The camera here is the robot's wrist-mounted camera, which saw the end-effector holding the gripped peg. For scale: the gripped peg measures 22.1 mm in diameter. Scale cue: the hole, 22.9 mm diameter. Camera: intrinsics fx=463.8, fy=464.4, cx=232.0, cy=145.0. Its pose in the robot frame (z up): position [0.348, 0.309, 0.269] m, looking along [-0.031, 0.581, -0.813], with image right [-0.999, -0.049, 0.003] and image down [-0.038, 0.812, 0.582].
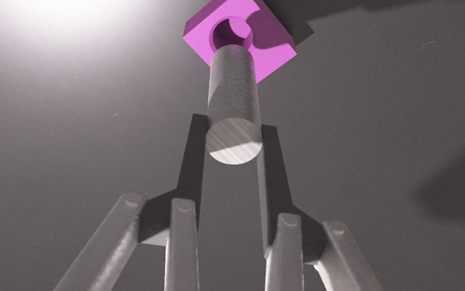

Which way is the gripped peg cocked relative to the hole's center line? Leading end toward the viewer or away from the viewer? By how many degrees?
0.1 degrees toward

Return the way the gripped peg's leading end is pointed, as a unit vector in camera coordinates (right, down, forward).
[-0.01, -0.58, 0.81]

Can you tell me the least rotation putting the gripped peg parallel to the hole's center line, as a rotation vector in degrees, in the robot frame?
[0, 0, 0]

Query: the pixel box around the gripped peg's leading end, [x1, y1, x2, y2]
[210, 44, 254, 84]

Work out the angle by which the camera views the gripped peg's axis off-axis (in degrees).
25.9

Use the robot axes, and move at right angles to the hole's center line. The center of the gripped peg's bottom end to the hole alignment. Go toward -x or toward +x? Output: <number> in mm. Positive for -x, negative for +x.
+0.1

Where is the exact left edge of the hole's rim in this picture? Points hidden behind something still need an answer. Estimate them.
(212, 39)

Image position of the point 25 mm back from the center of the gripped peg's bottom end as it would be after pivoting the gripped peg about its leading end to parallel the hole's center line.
(232, 89)

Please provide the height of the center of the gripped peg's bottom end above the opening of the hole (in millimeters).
32.9

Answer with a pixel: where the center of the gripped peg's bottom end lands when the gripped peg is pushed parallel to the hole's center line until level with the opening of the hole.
(232, 39)

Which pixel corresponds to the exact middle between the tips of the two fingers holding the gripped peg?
(232, 131)

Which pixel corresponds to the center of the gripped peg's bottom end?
(232, 65)

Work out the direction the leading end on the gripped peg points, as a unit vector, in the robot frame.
[0.00, 0.00, -1.00]
